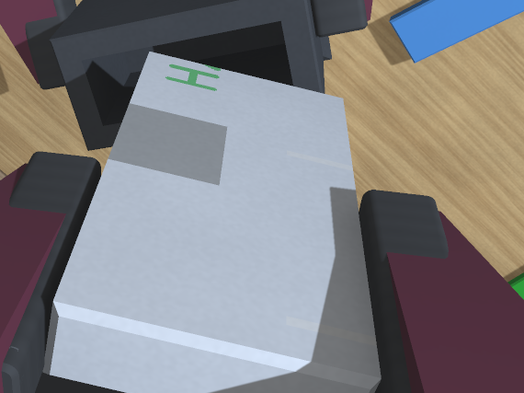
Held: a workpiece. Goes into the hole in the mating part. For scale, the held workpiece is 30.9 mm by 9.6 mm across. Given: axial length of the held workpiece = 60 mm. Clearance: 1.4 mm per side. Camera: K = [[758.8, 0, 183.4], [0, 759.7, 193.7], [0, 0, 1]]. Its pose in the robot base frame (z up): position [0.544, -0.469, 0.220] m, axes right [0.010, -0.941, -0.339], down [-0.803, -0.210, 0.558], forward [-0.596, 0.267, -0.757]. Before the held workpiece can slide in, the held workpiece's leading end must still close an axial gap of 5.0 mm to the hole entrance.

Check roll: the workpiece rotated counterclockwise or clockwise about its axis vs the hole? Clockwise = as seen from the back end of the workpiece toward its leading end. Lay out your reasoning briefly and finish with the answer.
Across its leading end, its midline runs from (150,77) to (328,121)
Matched to the hole, that would run from (151,115) to (331,82)
So it's rolled about 26° clockwise
Final answer: clockwise
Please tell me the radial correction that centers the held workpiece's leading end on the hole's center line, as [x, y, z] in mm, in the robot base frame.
[1.2, 8.9, 1.8]
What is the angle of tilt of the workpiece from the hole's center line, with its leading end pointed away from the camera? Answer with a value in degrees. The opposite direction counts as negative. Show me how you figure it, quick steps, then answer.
Leading end at (239,99)
50 mm back along its center line: (214,311)
If it were straight, that would be at (202,297)
The difference has a component of 10.7 px farther from the camera
At about 7.47 px/mm, that's 10.7 / 7.47 = 1.4 mm
Its back end leans asin(1.4 / 50) = 2° that way, so its leading end points closer to the camera
Final answer: -2
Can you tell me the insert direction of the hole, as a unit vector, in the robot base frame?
[-0.09, 0.20, -0.97]
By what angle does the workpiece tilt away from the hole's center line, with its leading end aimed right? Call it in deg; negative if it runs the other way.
-2
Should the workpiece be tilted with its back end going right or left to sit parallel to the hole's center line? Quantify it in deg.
2 degrees left
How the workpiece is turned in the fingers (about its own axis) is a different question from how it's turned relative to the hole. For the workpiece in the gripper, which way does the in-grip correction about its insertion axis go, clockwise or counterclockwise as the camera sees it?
counterclockwise
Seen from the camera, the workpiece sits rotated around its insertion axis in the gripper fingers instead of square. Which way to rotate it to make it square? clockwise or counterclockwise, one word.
counterclockwise
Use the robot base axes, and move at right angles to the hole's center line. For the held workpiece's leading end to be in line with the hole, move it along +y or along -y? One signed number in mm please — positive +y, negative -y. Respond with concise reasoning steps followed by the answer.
Move right ≈ -9.2 mm, along [-0.20, -0.96, -0.18]
Move farther from the camera ≈ 0.6 mm, along [-0.98, 0.17, 0.13]
y: -9.2 × -0.96 + 0.6 × 0.17 = 8.9 mm
Final answer: 8.9
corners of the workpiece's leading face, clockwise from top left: (154,55), (335,99), (320,141), (145,99)
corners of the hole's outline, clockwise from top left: (81,60), (280,20), (294,92), (103,125)
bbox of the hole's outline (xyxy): [81, 20, 294, 125]
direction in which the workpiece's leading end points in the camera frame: [0.11, -0.55, 0.83]
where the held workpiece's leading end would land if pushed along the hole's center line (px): (241,87)
